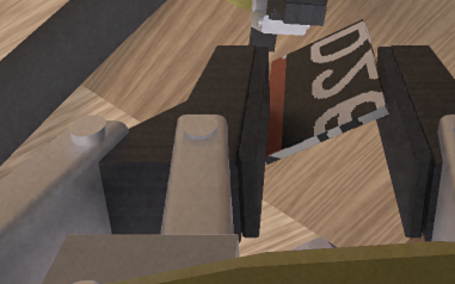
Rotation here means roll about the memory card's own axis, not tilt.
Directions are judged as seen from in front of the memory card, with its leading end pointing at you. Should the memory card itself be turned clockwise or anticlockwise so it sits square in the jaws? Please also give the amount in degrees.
28.6° anticlockwise
